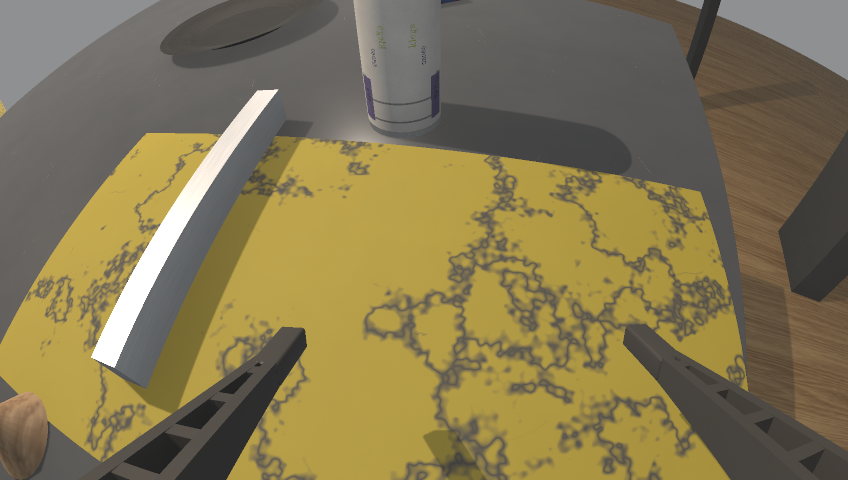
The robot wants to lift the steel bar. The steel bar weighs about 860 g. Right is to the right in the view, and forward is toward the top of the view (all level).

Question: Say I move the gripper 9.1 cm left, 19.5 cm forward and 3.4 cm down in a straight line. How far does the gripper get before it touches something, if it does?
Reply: About 16.7 cm
